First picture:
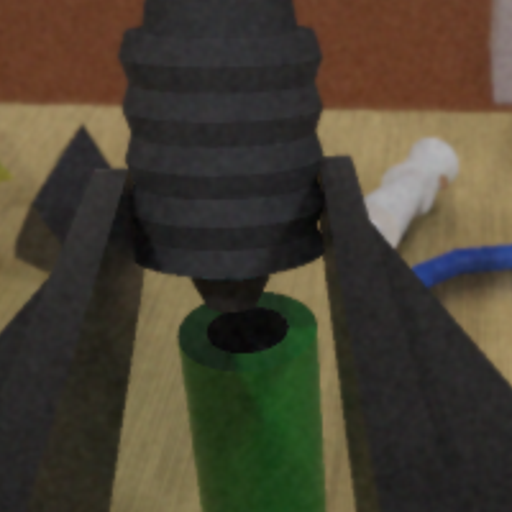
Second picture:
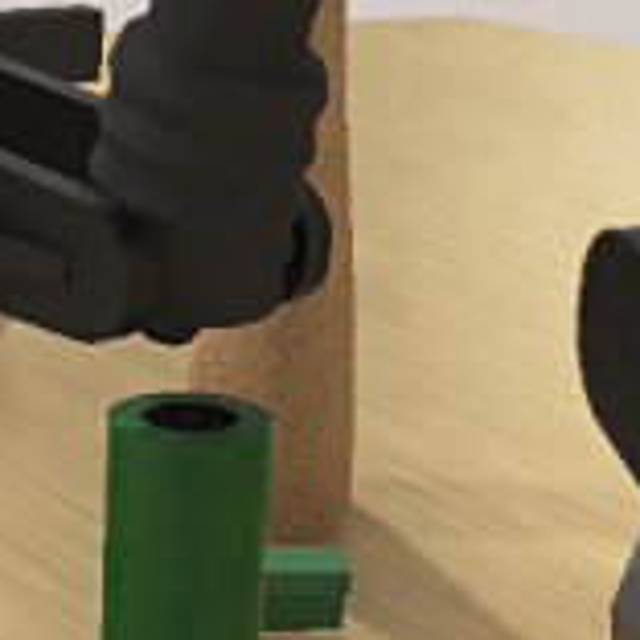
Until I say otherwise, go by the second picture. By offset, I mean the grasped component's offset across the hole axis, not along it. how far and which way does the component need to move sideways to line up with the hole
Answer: 3 mm right
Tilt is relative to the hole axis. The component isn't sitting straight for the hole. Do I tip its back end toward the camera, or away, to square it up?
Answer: Away
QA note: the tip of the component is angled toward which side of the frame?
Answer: Left
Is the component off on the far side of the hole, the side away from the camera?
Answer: Yes
